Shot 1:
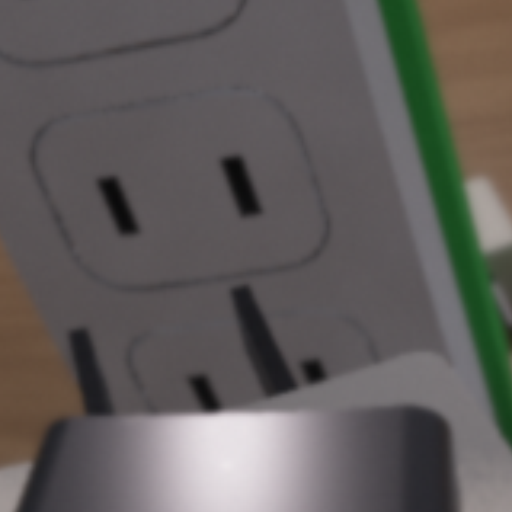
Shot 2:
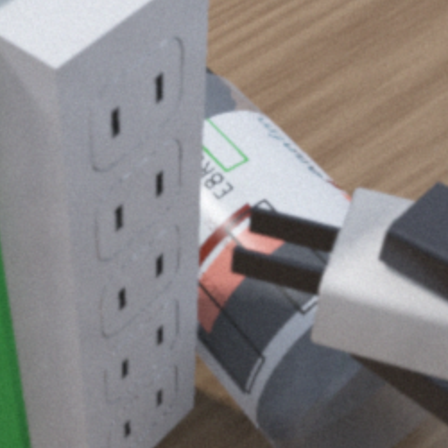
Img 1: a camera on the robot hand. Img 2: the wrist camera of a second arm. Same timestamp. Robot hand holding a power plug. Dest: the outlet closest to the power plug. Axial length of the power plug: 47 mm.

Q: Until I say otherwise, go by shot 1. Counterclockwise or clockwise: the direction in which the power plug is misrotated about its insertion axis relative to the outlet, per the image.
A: clockwise

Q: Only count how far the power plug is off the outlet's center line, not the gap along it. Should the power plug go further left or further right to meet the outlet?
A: left

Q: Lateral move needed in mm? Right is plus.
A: -2.0 mm

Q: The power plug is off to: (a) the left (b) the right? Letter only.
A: b

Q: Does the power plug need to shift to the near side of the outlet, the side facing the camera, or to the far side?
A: far

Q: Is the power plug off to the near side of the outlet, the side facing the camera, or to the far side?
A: near

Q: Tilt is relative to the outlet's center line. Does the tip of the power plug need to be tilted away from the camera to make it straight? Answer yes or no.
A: no

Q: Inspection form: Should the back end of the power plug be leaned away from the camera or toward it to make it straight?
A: The back end should be leaned 11° away from the camera.

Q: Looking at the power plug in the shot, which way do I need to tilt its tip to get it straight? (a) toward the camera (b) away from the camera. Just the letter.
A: a

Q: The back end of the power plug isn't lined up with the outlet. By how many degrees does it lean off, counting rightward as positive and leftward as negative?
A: +18°

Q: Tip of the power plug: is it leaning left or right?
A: Left.
